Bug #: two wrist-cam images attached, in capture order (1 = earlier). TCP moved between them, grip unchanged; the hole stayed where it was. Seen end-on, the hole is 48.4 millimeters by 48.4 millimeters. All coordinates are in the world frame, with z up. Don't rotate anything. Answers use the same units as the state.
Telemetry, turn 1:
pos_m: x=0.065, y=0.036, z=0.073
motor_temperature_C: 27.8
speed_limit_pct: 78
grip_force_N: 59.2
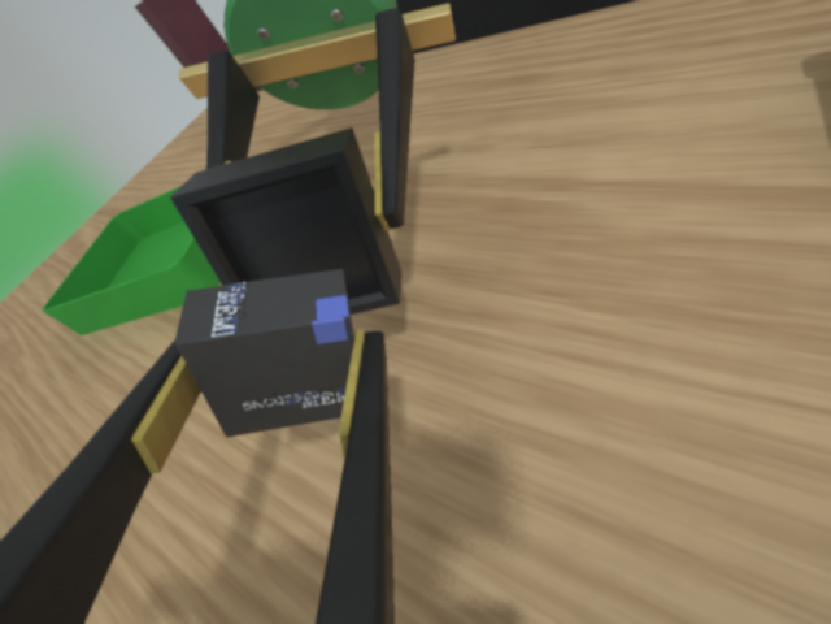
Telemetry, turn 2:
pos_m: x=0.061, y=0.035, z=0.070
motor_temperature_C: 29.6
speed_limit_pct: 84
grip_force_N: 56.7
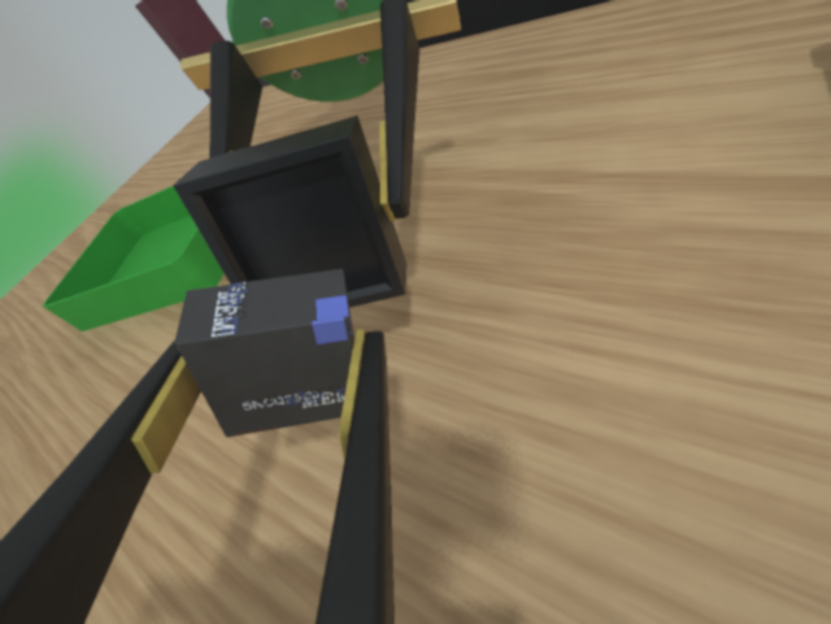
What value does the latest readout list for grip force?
56.7 N
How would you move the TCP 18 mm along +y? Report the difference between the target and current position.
x=0.000, y=0.018, z=0.000
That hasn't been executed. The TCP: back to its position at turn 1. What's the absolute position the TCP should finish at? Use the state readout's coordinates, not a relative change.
x=0.065, y=0.036, z=0.073
